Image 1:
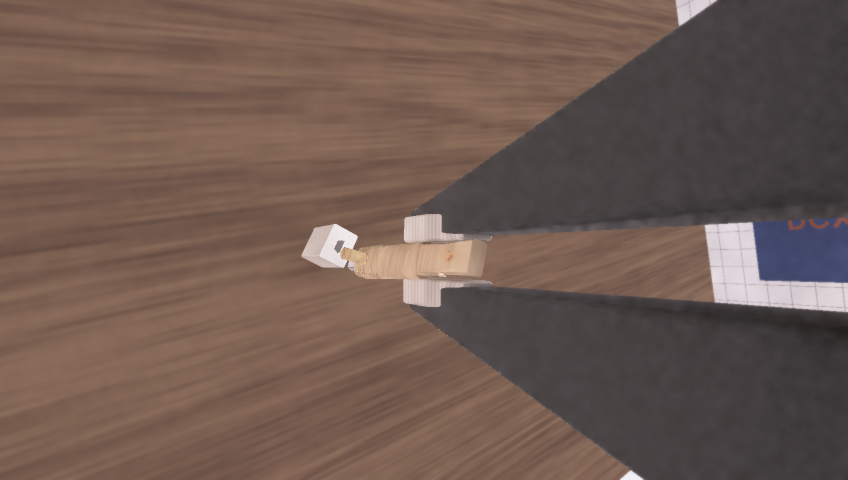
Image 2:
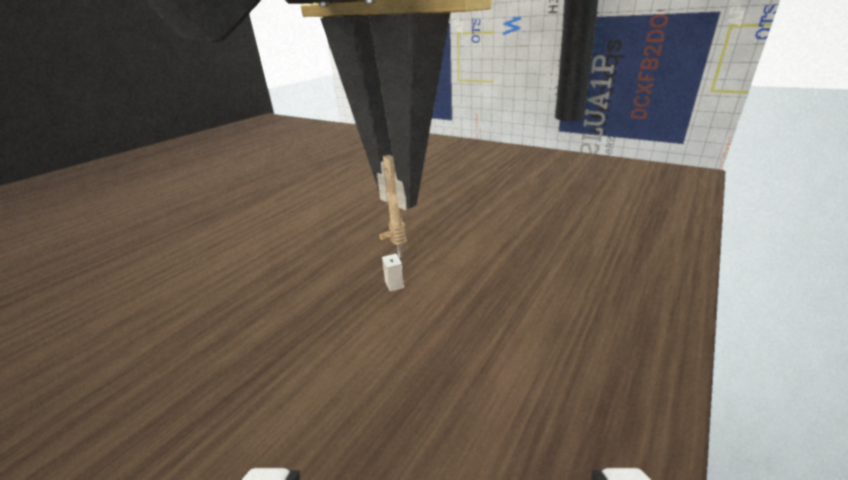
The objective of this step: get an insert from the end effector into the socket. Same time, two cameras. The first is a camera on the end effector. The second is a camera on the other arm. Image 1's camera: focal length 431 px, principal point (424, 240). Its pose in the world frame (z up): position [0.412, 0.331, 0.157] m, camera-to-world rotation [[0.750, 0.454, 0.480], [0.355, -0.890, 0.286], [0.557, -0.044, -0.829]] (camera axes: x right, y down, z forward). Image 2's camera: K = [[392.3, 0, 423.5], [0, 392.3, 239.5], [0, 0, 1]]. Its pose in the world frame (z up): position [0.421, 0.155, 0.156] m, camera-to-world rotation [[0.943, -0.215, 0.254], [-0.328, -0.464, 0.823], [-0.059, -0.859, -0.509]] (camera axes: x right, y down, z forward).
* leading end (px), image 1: (350, 263)
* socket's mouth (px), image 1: (339, 245)
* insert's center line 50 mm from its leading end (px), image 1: (439, 259)
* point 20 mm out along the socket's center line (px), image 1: (365, 243)
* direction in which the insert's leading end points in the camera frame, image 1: [-0.56, 0.07, 0.82]
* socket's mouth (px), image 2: (391, 260)
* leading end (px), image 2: (400, 256)
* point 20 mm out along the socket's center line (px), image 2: (388, 233)
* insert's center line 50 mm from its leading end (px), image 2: (391, 181)
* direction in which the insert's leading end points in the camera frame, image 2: [0.07, 0.87, 0.49]
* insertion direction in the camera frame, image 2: [0.06, 0.86, 0.51]
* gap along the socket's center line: 4.0 mm
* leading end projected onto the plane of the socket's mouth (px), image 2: (400, 262)
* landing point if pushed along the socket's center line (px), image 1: (345, 263)

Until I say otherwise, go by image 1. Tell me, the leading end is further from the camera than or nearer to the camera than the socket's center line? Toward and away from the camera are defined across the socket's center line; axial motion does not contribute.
further

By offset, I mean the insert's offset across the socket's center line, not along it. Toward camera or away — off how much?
2.3 mm away from the camera.

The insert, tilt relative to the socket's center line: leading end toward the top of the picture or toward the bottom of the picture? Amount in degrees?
down, 1°

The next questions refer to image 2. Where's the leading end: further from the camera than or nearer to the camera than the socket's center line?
nearer

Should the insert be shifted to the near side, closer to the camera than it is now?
No
